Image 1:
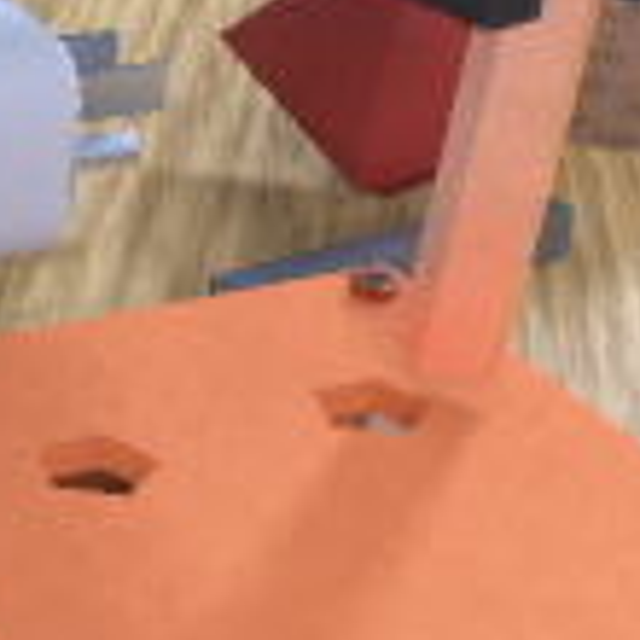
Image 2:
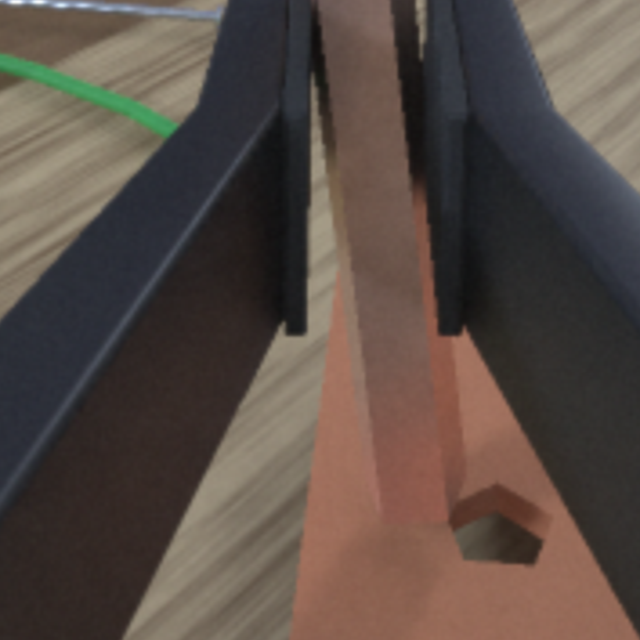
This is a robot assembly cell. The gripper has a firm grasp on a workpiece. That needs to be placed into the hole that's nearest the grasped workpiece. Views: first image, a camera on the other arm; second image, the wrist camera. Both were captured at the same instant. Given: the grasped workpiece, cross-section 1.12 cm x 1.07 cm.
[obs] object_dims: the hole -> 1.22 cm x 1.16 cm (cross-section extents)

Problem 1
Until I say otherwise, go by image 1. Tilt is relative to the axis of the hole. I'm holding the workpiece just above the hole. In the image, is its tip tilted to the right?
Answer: No
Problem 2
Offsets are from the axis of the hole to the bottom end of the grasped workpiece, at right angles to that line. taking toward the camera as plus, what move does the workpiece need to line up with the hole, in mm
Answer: +5.5 mm
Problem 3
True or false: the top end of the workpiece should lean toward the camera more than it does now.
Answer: True
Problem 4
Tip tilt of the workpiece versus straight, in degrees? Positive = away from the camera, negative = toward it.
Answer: -4°
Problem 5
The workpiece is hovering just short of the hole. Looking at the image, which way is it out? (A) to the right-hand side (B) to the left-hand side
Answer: A
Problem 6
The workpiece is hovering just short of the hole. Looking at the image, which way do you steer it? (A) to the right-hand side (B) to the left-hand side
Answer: B
